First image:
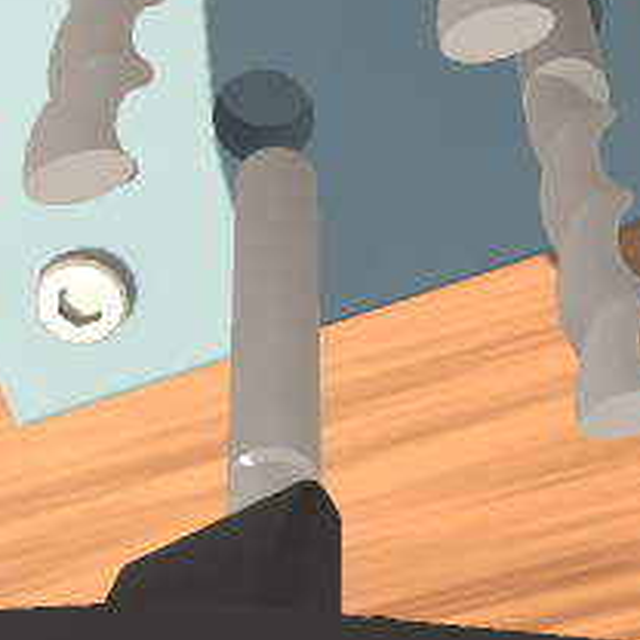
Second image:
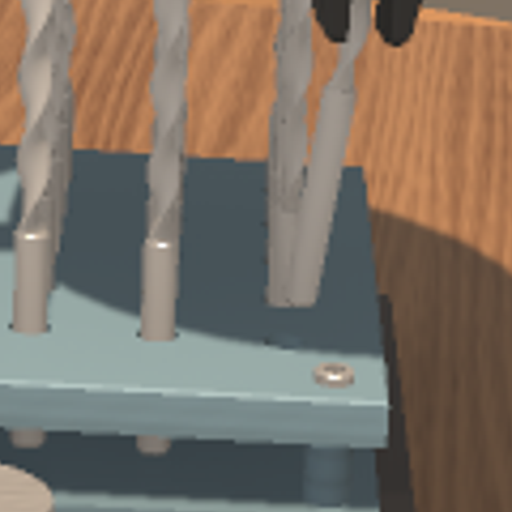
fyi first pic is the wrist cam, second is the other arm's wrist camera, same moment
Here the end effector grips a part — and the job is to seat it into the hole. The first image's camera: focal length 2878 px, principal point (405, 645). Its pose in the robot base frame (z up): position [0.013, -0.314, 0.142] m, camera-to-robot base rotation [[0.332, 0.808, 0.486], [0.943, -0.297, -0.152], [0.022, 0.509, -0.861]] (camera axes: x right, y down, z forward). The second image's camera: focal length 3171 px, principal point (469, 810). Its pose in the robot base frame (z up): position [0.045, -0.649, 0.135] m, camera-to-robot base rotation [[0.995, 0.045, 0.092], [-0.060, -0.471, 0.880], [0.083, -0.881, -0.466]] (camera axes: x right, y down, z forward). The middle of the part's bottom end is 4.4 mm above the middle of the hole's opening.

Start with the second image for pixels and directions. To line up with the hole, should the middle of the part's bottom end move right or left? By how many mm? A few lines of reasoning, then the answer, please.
Leading end at (298, 302), hole at (284, 342)
Gap along the axis ≈ 4.4 mm
Pushed straight in, it lands at (296, 342)
Its miss has a component of 12.2 px right
Scale that way ≈ 9.53 px/mm
Offset = 12.2 / 9.53 = 1.3 mm
Answer: Left, 1.3 mm

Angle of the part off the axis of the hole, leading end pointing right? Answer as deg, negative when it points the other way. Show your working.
Leading end at (298, 302)
30 mm back along its center line: (353, 23)
If it were straight, that would be at (315, 15)
The difference has a component of 38.0 px right
At about 10.01 px/mm, that's 38.0 / 10.01 = 3.8 mm
Its tail end leans asin(3.8 / 30) = 7° that way, so its leading end points left
Answer: -7

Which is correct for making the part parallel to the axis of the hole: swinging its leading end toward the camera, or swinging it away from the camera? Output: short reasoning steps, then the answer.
If it were straight, the part would be seen about 71° from end-on
It's seen about 70° from end-on
Its tail end leans 71 - 70 = 1° toward the camera, so its leading end points away from the camera
Answer: Toward
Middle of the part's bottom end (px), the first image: (276, 179)
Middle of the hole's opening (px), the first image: (263, 117)
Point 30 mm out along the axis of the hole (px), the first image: (245, 417)
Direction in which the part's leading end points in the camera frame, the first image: [-0.03, -0.62, 0.79]
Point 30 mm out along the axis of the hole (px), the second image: (300, 58)
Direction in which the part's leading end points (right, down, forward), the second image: [-0.21, 0.85, 0.48]
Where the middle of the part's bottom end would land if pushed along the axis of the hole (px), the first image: (278, 142)

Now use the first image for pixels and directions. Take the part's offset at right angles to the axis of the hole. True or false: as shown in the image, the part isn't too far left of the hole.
True

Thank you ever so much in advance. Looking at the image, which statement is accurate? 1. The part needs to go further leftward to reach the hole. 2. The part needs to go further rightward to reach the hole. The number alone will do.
1
